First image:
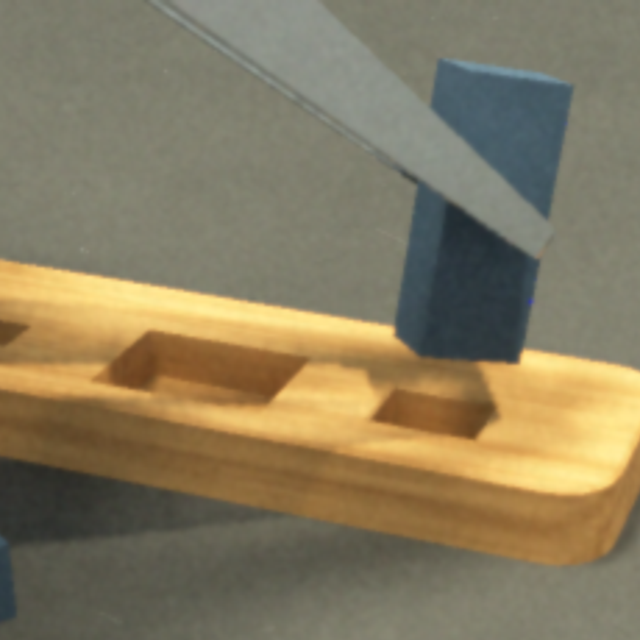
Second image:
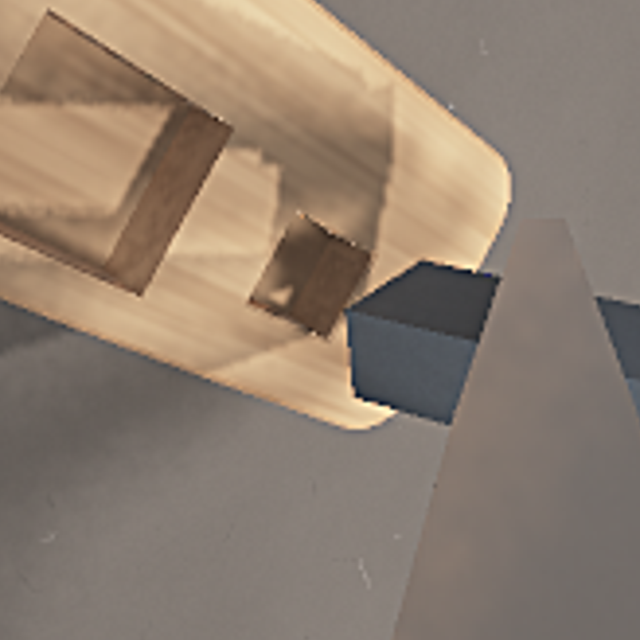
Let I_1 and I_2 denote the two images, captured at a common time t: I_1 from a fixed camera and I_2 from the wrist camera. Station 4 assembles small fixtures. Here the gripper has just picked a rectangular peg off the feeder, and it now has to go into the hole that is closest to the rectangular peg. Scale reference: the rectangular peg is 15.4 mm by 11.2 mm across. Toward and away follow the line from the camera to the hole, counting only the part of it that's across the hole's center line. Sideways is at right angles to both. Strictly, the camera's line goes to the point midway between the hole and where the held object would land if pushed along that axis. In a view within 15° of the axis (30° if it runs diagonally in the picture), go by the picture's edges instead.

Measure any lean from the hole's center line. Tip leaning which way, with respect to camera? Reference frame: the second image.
Toward the camera.
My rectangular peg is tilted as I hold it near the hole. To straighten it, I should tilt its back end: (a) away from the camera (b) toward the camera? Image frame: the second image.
b
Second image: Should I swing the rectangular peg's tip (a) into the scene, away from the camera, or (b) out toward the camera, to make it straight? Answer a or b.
a
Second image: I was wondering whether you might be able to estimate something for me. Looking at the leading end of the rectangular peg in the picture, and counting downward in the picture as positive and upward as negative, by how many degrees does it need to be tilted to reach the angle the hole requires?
-13°
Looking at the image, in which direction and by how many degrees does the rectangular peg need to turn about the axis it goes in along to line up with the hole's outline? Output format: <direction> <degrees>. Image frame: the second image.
clockwise 39
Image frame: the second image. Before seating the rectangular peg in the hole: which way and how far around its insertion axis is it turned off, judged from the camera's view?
counterclockwise 39°
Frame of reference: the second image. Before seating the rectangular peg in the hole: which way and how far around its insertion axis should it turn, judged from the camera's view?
clockwise 39°
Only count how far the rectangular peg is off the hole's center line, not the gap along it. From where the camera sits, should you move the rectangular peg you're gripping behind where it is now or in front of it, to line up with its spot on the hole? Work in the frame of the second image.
In front
